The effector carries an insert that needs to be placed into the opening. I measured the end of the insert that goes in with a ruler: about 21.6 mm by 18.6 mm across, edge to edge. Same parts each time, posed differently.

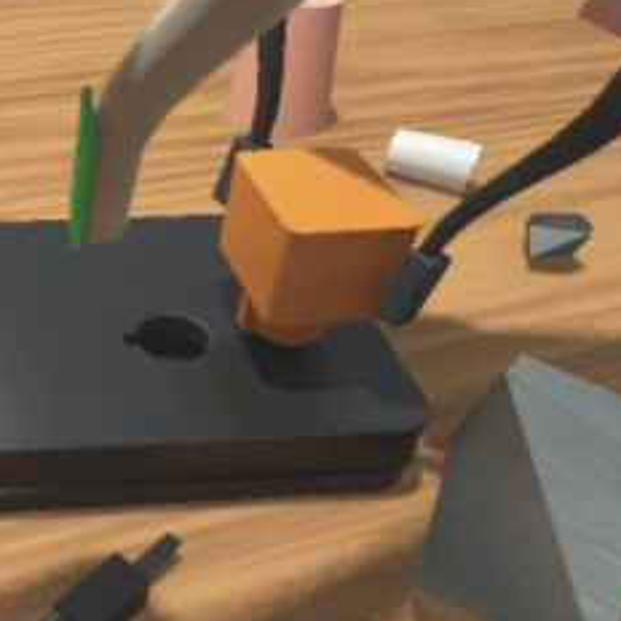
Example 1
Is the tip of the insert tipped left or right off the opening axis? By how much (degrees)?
0°
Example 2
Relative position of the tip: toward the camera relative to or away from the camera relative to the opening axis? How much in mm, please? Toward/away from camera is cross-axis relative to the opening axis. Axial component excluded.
10.3 mm away
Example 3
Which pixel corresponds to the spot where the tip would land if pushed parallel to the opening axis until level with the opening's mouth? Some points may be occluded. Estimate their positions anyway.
(283, 332)

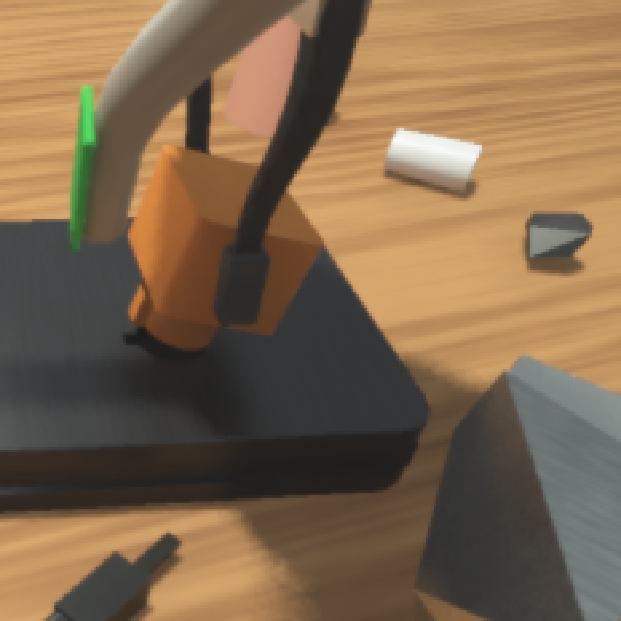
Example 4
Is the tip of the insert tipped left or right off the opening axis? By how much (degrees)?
14° left
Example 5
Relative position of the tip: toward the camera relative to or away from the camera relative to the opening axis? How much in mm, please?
0.0 mm
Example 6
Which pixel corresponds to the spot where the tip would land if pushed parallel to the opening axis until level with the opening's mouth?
(173, 335)

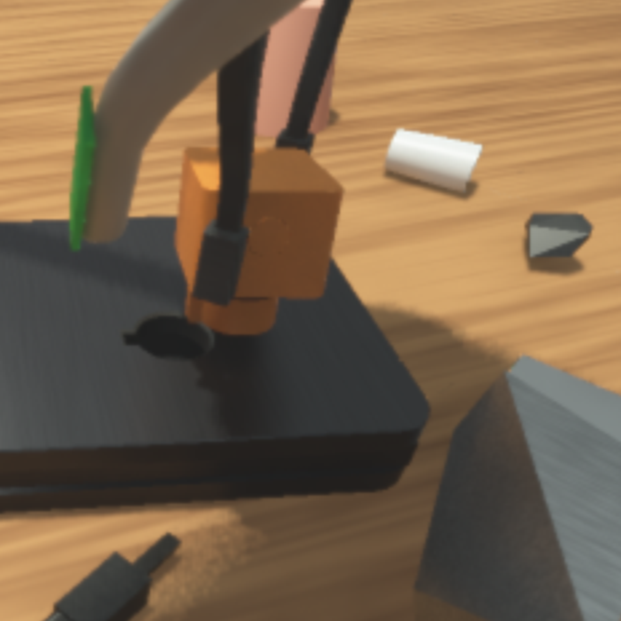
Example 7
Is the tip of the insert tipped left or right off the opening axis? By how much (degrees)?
4° right
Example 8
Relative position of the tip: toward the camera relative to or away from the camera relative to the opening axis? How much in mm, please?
5.2 mm away
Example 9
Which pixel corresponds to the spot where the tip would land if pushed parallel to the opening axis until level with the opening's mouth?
(232, 333)

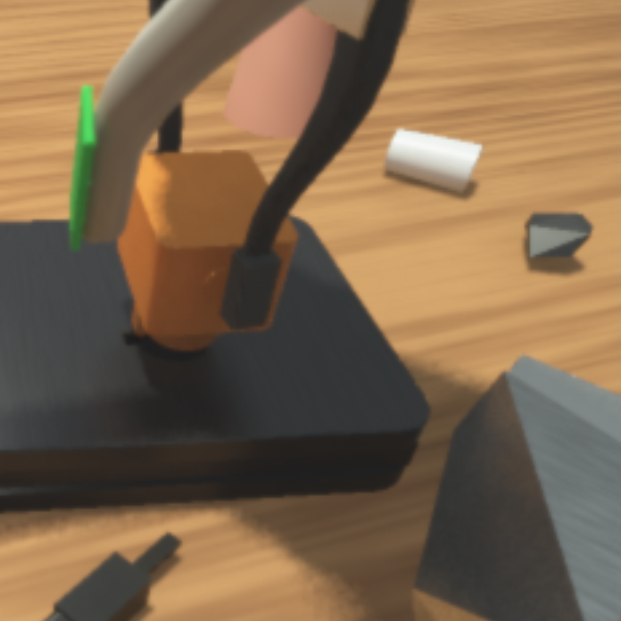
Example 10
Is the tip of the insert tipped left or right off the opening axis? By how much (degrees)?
1° left
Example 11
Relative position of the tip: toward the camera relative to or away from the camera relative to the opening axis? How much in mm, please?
1.2 mm away
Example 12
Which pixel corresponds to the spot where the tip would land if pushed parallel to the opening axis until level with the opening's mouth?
(180, 333)

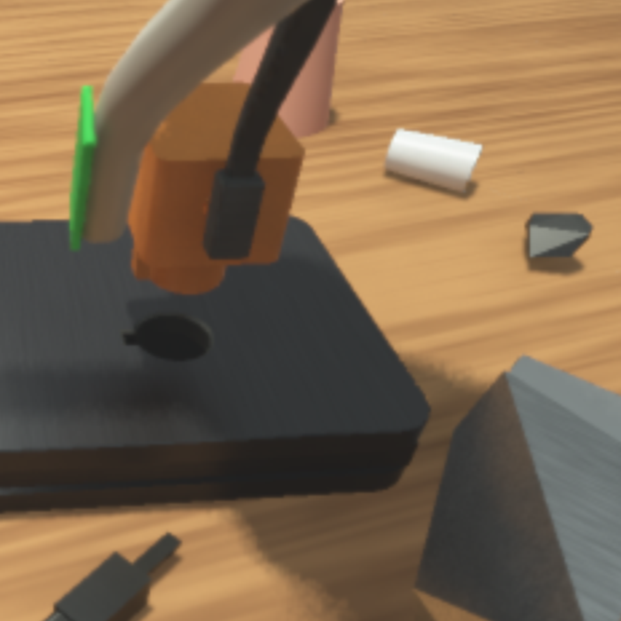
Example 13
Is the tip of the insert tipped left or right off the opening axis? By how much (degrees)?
0°
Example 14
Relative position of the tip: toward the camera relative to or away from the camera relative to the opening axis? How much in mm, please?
0.0 mm
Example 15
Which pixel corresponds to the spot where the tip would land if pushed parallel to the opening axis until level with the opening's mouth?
(173, 335)

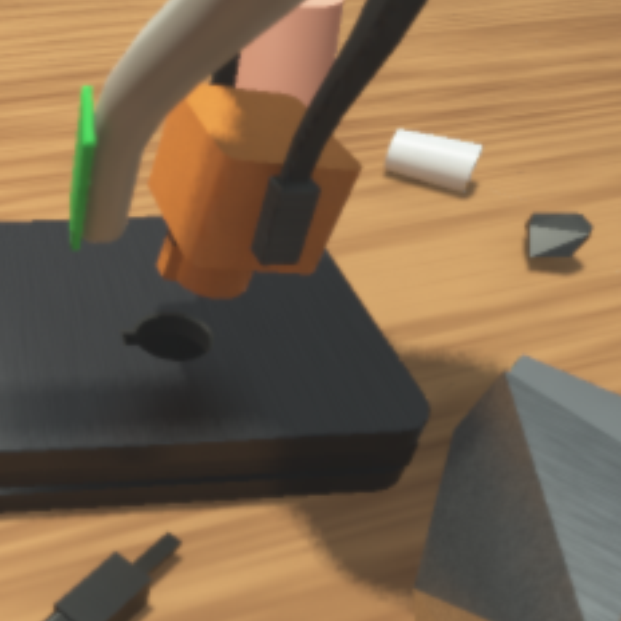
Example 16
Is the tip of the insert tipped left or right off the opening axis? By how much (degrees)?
8° left
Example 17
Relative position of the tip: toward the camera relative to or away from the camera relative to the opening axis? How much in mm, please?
0.1 mm toward
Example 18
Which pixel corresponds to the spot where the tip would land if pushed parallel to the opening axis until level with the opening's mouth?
(195, 339)
